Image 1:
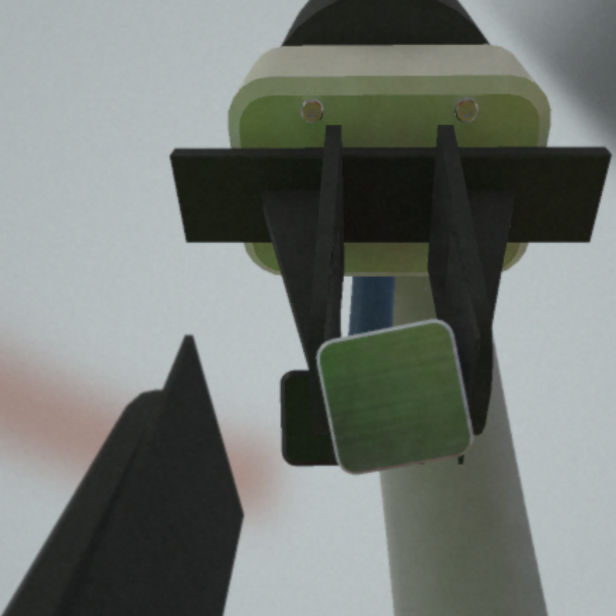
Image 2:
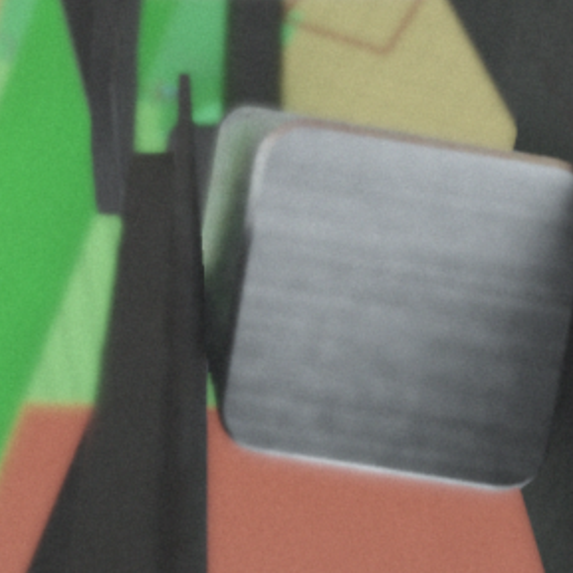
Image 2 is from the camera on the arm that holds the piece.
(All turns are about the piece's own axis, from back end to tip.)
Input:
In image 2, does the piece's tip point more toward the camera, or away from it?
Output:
away
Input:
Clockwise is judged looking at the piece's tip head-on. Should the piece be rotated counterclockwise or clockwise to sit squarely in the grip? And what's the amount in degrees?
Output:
12 degrees clockwise
